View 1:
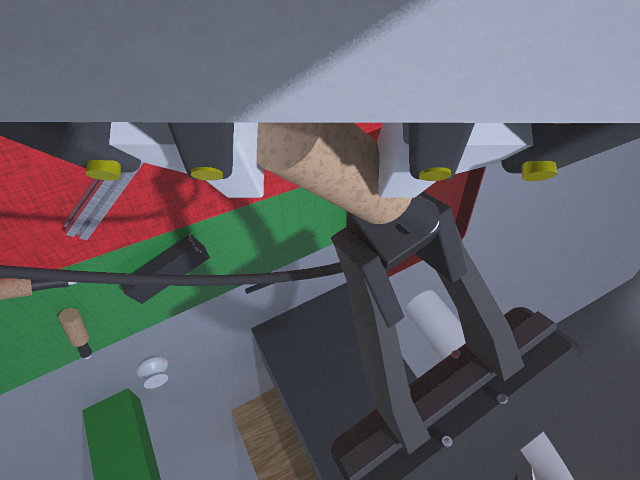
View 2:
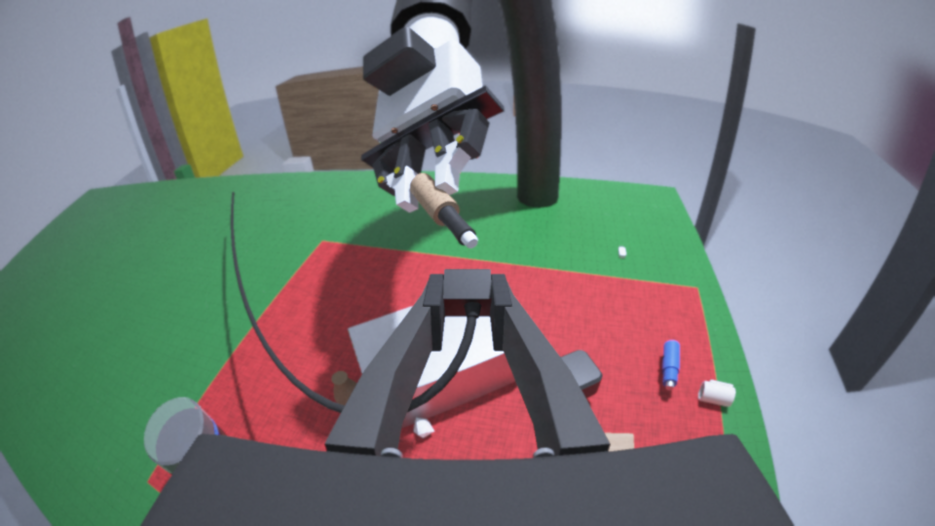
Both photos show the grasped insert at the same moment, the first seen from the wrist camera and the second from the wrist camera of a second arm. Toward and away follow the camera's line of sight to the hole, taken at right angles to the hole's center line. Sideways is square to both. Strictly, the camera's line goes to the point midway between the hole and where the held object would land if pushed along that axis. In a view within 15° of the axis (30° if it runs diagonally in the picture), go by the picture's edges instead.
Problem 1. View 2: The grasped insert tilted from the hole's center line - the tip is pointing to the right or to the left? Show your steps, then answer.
Tip at (472, 243)
50 mm back along its center line: (432, 197)
If it were straight, that would be at (472, 170)
The difference has a component of 40.7 px to the left
At about 1.72 px/mm, that's 40.7 / 1.72 = 23.7 mm
Its tail end leans asin(23.7 / 50) = 28° that way, so its tip points to the right
So: right
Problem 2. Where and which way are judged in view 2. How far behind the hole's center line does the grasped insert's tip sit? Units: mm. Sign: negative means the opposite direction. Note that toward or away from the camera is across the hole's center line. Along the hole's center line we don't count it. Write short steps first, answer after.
View 2: tip at (472, 243), hole at (472, 276)
View 1: tip at (428, 222), hole at (406, 222)
Let g be the gap along the axis, d the offset away from view 2's camera, and s the offset to the right in view 2
s ≈ 0.2 mm
In view 2 it looks 16.4 mm out along the axis: 0.88 g - 0.47 d = 16.4
In view 1 it looks 5.9 mm across the axis (right is positive): -0.87 d + 0.49 s = 5.9
Solving: g = 15.1 mm, d = -6.7 mm
So: -6.7
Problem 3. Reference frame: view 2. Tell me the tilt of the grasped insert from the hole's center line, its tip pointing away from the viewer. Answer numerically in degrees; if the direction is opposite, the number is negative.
-18
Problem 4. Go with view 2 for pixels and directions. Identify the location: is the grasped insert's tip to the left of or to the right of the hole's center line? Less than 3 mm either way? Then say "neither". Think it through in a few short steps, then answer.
Tip at (472, 243), hole at (472, 276)
Gap along the axis ≈ 15.0 mm
Pushed straight in, it lands at (472, 269)
Its miss has a component of 0.4 px to the right
Scale that way ≈ 2.05 px/mm
Offset = 0.4 / 2.05 = 0.2 mm
So: neither
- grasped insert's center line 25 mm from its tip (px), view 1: (391, 198)
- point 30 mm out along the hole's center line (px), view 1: (425, 184)
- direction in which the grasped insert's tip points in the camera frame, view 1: [0.57, 0.21, 0.80]
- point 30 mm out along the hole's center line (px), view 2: (472, 226)
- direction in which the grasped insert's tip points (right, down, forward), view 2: [0.47, 0.58, -0.66]
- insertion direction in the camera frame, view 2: [0.00, 0.86, -0.50]
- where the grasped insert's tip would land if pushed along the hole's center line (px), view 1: (419, 238)
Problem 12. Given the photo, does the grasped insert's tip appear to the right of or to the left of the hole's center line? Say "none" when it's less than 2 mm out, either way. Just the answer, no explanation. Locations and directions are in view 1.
right
